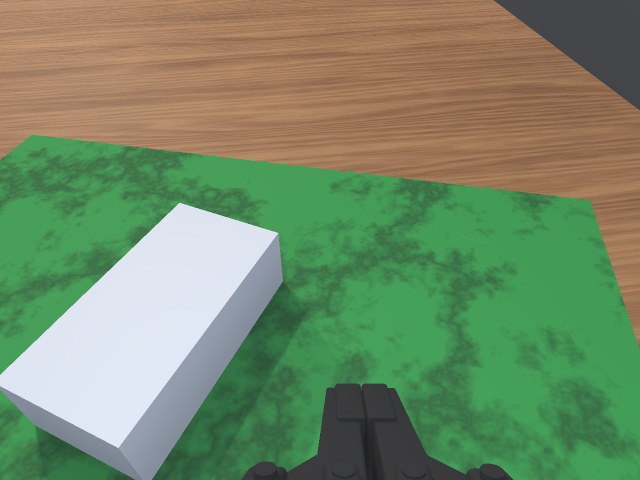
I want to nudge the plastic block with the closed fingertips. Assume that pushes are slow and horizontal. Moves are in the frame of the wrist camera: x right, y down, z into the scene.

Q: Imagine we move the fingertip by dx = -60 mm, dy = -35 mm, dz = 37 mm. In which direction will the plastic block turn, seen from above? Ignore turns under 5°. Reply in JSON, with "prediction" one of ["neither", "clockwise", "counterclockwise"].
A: {"prediction": "counterclockwise"}
